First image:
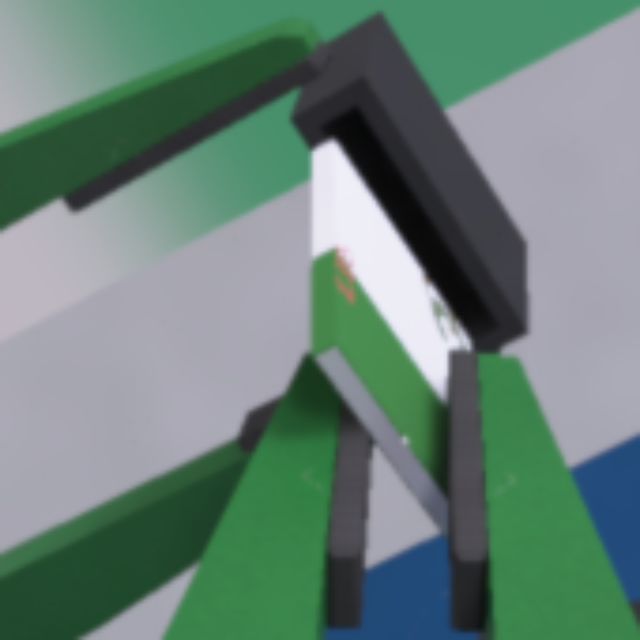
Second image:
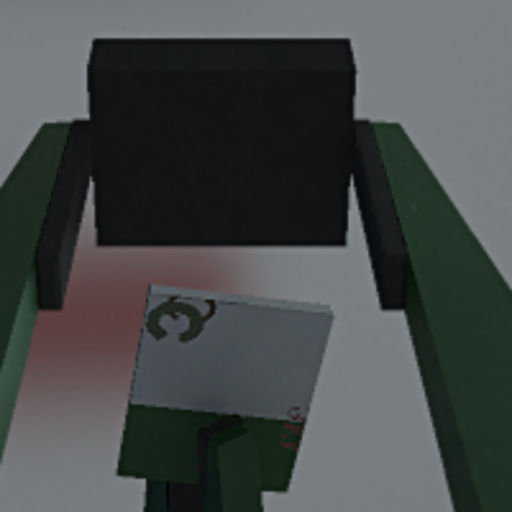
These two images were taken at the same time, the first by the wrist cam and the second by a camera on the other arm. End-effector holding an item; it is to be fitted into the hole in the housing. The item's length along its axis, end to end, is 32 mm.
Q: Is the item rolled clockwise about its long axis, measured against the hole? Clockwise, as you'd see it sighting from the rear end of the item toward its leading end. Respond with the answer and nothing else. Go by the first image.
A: yes

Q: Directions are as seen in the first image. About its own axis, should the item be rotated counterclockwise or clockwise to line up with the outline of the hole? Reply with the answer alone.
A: counterclockwise

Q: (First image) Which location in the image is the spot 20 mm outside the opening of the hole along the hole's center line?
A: [400, 314]

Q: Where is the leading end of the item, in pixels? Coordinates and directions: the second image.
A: [242, 299]

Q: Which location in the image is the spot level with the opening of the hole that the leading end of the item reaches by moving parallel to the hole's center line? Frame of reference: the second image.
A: [242, 226]

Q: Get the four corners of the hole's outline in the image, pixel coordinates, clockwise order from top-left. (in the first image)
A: [319, 126], [357, 104], [500, 326], [463, 346]

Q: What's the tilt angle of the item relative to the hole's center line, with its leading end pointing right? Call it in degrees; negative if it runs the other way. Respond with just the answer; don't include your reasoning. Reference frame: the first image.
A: -6

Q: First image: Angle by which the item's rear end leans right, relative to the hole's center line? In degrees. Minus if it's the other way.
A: 6

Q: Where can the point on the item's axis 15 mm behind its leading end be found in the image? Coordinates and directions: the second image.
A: [222, 388]

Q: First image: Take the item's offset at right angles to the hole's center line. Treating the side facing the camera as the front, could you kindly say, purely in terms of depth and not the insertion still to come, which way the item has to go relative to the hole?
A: Toward the back

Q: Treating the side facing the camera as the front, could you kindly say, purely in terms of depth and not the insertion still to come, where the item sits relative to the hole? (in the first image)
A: In front of it

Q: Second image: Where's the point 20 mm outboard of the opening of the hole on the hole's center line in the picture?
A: [221, 355]

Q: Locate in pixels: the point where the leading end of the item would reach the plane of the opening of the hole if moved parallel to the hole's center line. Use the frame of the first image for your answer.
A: [400, 204]

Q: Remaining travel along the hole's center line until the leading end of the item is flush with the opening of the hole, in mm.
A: 11.2 mm

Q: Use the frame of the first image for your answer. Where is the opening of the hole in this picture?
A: [411, 228]

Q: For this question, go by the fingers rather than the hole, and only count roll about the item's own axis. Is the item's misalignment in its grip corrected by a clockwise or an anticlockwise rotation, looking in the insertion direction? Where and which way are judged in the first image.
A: Clockwise

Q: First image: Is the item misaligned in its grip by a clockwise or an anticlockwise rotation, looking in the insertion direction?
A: Anticlockwise

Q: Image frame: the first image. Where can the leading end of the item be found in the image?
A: [393, 248]

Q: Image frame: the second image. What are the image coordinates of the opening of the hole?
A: [221, 228]

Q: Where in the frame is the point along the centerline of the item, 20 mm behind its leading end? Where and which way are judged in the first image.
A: [402, 375]

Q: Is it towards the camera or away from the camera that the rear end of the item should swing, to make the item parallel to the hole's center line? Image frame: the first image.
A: towards
